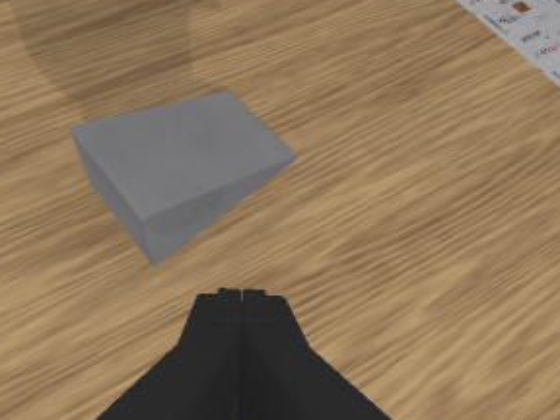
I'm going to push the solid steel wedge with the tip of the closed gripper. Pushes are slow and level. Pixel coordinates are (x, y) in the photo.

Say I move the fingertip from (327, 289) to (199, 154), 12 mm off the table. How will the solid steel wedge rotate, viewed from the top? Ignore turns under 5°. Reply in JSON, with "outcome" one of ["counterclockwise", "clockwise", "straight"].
{"outcome": "counterclockwise"}
